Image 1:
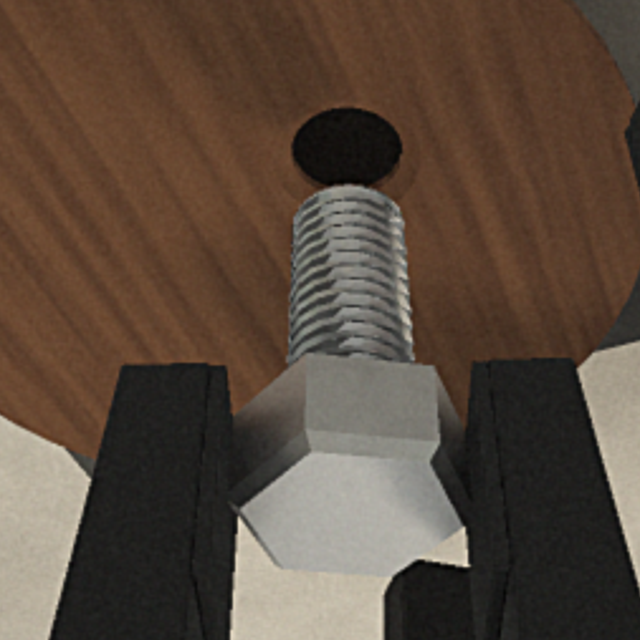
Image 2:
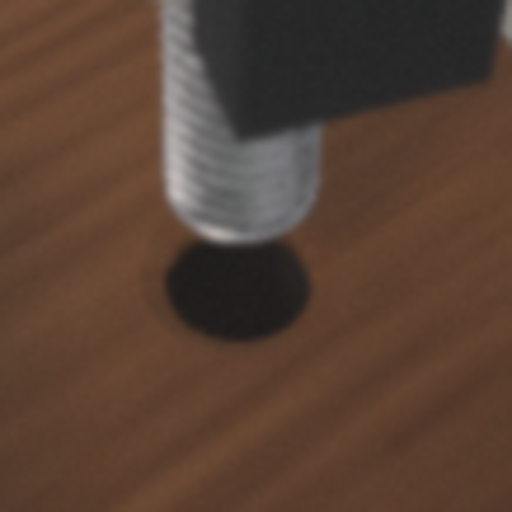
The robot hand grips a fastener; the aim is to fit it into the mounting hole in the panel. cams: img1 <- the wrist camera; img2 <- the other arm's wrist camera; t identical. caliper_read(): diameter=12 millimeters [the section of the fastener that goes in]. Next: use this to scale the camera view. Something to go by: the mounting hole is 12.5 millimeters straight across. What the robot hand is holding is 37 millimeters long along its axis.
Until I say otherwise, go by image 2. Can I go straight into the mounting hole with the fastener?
Yes. It's lined up and straight, so slide it straight in.
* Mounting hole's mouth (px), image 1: [347, 160]
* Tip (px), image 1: [348, 225]
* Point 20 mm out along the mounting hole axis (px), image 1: [349, 284]
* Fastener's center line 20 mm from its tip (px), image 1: [350, 365]
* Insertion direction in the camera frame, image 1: [-0.05, -0.70, 0.71]
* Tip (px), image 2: [240, 186]
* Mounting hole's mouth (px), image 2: [238, 271]
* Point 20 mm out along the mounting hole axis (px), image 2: [242, 109]
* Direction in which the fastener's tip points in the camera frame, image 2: [-0.01, 0.69, 0.72]
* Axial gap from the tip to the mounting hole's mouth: 11.0 mm
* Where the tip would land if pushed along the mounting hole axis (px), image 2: [238, 271]
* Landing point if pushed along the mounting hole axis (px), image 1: [347, 160]
